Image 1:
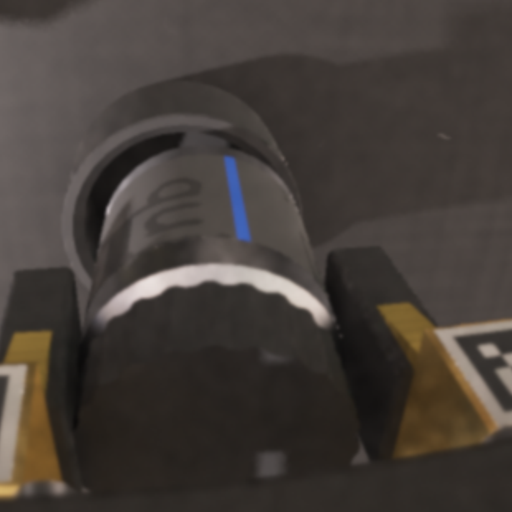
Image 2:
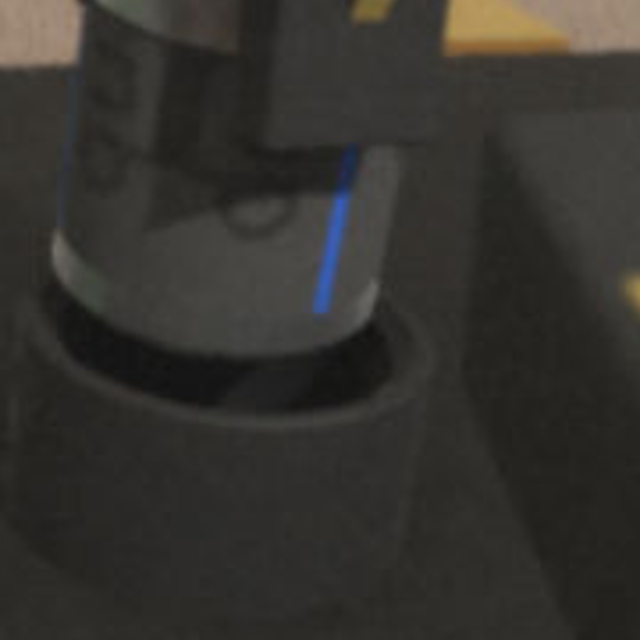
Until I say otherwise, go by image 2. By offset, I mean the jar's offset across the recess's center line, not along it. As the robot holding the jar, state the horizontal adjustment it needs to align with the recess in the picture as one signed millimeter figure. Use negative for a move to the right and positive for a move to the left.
-2.2 mm
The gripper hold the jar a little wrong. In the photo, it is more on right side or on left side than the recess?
Left side
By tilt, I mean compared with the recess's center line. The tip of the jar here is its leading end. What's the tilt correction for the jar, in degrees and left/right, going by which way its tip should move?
2° right
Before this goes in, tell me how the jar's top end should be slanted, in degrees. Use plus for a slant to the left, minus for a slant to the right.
+2°
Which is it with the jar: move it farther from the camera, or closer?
Move it closer to the camera, 2.7 mm.
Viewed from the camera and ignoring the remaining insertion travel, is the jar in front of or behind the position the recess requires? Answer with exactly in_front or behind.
behind
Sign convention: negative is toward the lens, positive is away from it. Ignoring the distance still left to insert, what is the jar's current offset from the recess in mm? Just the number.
2.7
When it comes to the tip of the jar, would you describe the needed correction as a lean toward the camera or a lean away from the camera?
Toward
